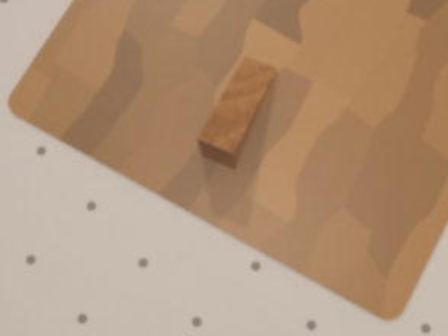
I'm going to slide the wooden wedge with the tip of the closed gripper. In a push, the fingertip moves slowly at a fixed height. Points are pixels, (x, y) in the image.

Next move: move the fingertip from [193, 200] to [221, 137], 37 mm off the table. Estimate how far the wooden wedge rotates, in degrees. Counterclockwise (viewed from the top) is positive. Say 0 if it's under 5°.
0
